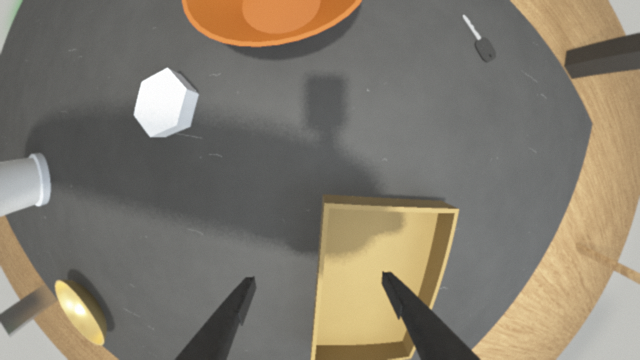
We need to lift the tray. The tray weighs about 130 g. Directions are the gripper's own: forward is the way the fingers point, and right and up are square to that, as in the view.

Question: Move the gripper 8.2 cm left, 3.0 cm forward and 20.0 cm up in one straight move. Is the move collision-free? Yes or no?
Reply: No
